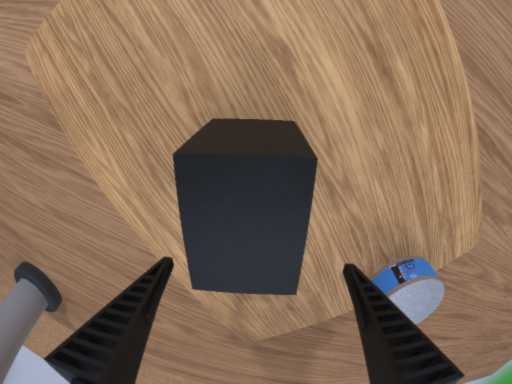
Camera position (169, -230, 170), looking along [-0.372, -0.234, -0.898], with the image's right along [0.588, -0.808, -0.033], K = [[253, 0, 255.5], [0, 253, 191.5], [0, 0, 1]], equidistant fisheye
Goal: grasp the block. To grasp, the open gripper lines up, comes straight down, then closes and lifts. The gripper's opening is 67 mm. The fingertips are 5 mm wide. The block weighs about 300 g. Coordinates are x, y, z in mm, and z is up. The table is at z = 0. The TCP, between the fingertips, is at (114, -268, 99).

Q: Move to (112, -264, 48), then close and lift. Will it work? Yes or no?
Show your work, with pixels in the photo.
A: Open fingertips: (192, 200) and (312, 204)
Their height above the table: 48 mm
Way in: clear.
The fingers overlap it by 33 mm from their tips.
Width at the pads: 55 mm
Once gripped, the pads press on it head-on.
Weight: about 300 g
Center of mass: (248, 195), 1 mm horizontally from the middle of where it's gripped
The pads can hold that.
Answer: Yes

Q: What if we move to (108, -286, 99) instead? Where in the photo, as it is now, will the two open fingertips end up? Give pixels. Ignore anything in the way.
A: (204, 290) and (358, 291)

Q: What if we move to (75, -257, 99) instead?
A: (124, 293) and (261, 309)

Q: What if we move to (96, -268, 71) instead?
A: (175, 245) and (304, 251)

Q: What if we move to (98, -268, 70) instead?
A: (177, 242) and (306, 248)

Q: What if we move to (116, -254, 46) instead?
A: (182, 183) and (303, 187)

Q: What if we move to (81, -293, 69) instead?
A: (203, 281) and (318, 285)
